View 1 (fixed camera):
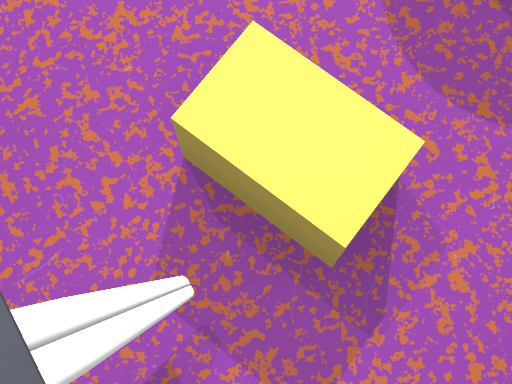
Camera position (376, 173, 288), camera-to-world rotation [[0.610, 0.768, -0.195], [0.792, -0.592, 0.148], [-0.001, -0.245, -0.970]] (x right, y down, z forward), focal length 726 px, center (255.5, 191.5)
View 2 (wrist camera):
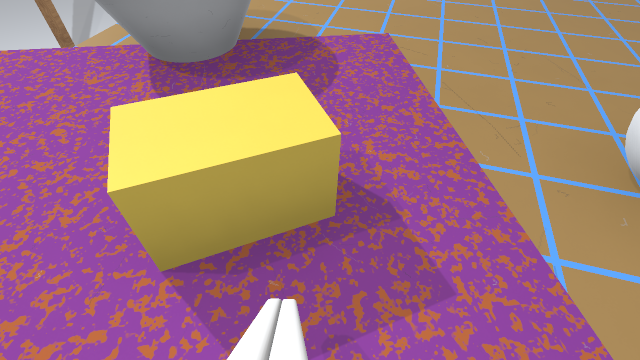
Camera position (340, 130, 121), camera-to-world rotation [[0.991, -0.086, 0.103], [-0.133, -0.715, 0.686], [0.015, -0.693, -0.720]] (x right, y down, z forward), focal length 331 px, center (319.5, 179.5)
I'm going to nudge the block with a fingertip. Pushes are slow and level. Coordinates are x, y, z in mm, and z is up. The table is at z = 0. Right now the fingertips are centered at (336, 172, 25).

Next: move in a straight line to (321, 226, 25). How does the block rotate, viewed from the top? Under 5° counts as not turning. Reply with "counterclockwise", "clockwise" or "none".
none
